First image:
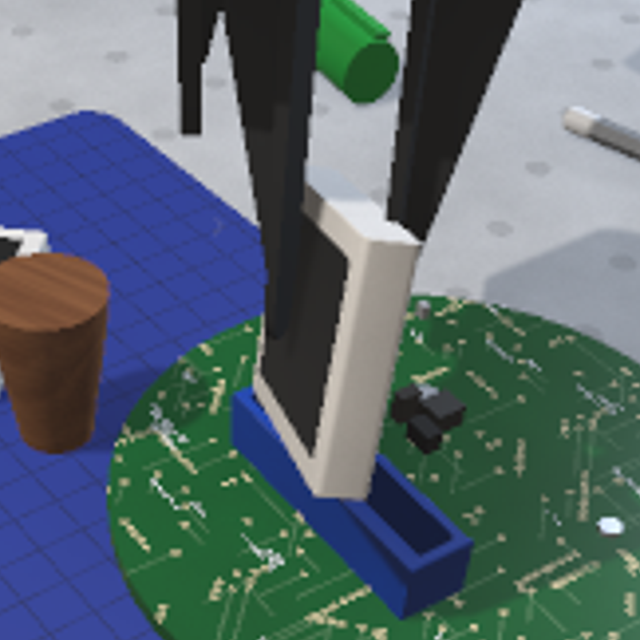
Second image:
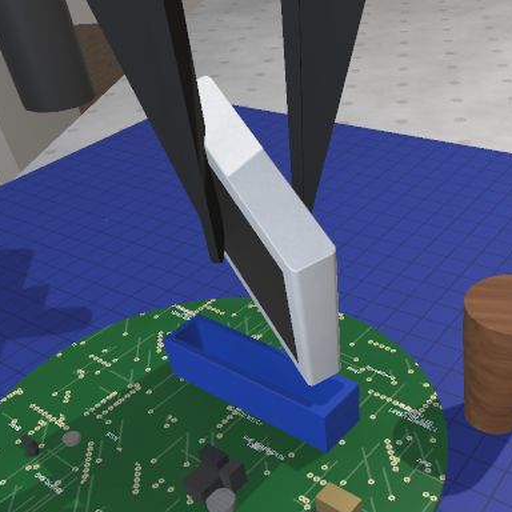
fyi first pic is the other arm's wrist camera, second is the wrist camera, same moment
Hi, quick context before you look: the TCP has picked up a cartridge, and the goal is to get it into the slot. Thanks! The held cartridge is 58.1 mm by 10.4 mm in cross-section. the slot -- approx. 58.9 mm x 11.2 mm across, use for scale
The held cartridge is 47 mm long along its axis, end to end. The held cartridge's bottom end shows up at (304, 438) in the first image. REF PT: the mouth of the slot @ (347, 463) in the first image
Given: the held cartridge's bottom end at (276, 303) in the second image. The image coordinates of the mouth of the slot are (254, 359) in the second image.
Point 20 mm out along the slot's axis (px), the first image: (357, 388)
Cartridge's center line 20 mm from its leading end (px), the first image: (322, 341)
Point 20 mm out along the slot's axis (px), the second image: (243, 299)
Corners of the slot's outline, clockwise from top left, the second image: (172, 336), (198, 318), (346, 384), (322, 407)
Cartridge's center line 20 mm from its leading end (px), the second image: (265, 254)
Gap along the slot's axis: 0.0122 m
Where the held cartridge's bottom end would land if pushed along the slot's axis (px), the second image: (280, 338)
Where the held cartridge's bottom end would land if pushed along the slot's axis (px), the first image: (300, 483)
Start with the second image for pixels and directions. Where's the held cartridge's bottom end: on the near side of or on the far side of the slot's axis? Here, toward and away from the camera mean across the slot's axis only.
Far side
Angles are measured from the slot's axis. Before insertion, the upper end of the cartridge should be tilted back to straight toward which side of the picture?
Right
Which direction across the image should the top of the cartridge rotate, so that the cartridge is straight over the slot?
Right
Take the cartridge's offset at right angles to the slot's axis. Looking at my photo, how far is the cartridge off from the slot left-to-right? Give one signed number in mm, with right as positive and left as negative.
+8.8 mm
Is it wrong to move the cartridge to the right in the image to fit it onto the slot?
Yes
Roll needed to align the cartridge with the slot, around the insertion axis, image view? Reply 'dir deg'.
ccw 24
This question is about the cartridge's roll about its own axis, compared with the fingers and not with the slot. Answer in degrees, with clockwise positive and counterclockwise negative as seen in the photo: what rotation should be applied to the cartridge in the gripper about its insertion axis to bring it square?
+30°
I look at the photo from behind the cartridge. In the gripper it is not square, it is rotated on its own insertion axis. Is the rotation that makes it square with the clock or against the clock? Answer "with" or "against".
with
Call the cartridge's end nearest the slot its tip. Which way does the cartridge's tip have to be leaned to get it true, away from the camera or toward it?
Toward
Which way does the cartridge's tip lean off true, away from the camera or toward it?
Away
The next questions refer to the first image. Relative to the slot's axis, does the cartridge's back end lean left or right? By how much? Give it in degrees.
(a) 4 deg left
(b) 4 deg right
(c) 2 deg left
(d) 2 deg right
b
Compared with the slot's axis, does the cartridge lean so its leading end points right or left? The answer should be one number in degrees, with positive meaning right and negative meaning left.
-4
